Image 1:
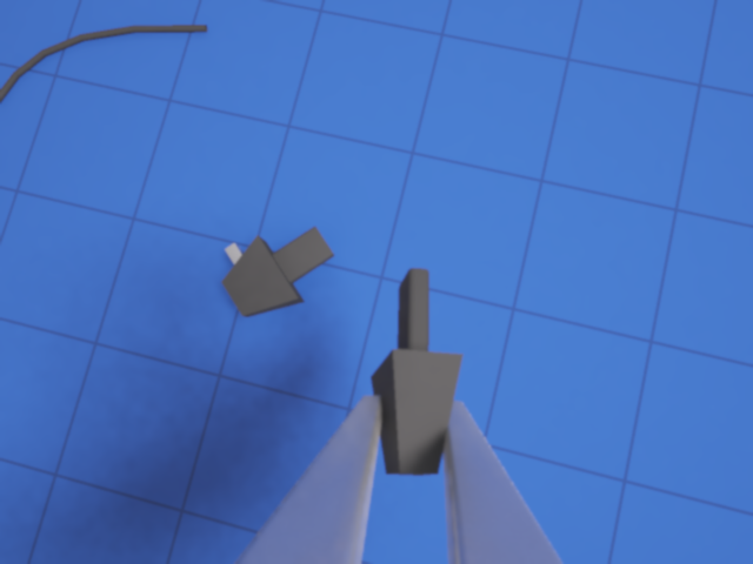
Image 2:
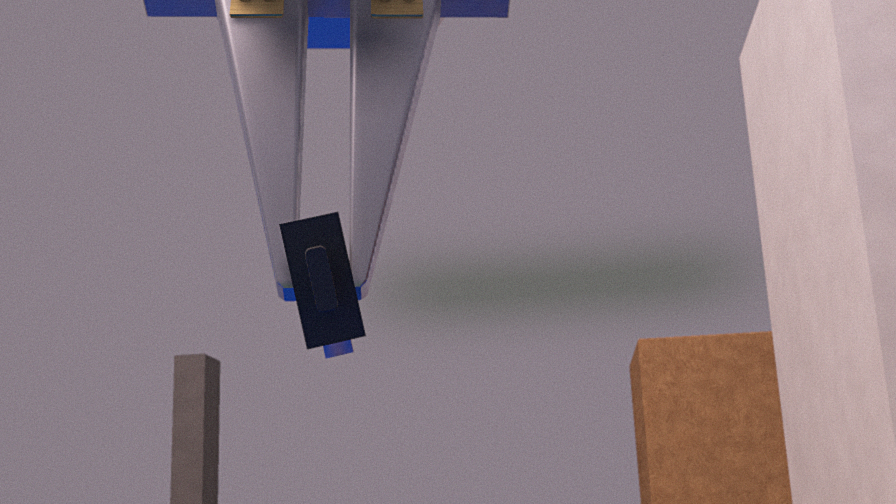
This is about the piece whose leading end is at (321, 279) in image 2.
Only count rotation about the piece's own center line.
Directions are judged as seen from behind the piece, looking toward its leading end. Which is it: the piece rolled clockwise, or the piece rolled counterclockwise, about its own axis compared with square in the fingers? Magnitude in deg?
clockwise, 11.8 degrees

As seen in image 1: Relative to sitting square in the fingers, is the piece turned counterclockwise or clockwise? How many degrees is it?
clockwise, 11.8 degrees

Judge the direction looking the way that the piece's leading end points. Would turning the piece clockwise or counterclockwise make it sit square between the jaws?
counterclockwise

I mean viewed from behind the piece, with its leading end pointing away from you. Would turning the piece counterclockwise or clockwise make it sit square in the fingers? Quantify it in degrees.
counterclockwise, 11.8 degrees
